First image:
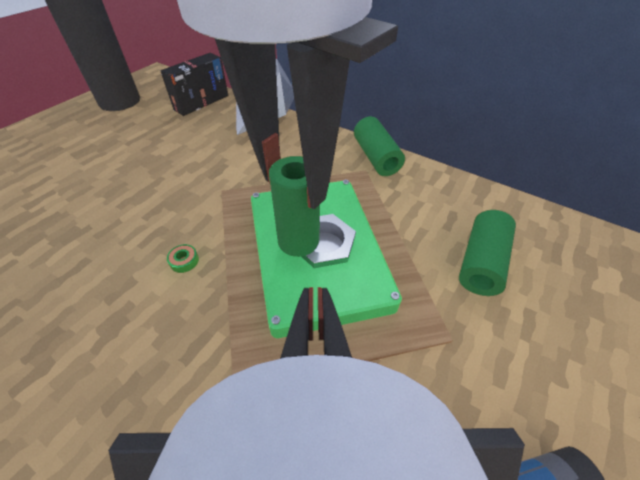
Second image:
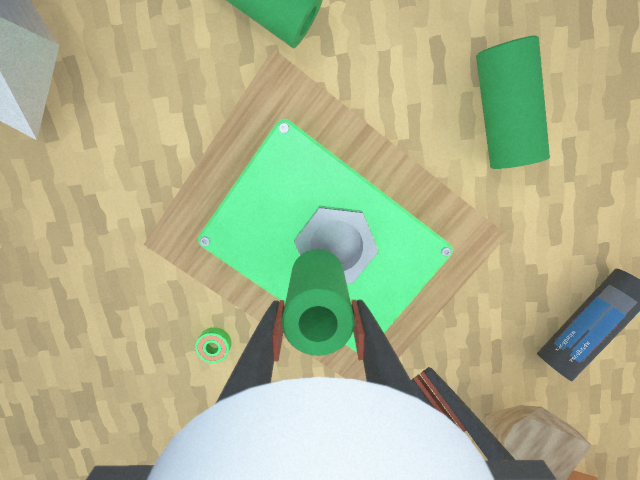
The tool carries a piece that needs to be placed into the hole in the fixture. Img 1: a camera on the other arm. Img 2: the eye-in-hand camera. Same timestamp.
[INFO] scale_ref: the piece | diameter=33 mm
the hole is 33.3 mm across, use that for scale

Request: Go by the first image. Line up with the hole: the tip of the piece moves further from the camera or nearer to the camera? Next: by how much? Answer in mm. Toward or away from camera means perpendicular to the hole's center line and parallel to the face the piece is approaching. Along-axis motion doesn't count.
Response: Further, 5.2 mm

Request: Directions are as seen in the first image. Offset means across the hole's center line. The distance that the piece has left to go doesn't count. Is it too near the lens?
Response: Yes

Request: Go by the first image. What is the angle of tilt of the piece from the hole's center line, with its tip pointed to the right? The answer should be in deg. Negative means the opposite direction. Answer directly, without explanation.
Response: 0.0
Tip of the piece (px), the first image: (298, 240)
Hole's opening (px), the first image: (324, 236)
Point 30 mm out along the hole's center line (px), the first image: (325, 210)
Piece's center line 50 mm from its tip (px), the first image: (296, 192)
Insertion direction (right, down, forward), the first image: [0.00, 0.66, 0.75]
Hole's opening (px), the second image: (336, 246)
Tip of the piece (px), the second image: (317, 274)
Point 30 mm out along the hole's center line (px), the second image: (339, 260)
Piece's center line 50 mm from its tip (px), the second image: (318, 307)
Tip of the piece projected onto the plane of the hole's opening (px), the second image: (317, 273)
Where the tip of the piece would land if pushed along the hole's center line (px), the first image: (298, 241)
